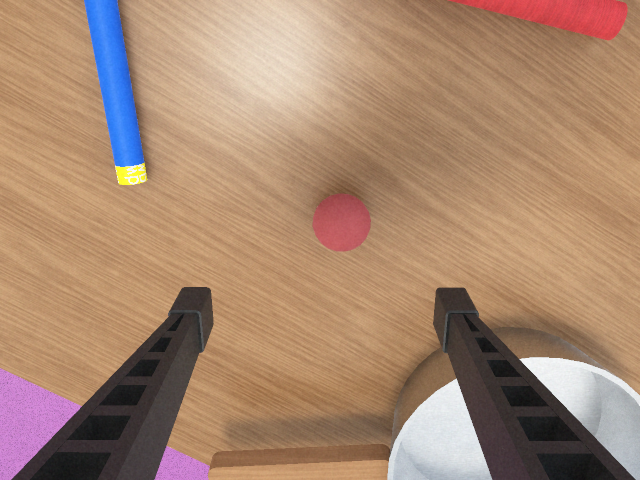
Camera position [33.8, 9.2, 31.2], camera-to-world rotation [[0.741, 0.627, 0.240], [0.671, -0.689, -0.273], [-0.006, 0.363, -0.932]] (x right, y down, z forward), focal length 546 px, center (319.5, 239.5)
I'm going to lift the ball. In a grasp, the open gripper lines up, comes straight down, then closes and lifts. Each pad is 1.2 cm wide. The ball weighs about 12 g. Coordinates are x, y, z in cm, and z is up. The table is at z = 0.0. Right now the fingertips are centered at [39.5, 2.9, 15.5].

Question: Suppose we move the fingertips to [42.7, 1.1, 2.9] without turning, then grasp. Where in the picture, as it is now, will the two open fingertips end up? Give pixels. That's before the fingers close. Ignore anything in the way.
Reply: [280, 256] and [408, 256]

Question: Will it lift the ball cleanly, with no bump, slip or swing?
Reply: No

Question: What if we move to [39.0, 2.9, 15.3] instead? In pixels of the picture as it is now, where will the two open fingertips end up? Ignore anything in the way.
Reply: [202, 295] and [423, 295]

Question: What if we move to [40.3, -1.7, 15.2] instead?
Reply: [153, 401] and [355, 401]
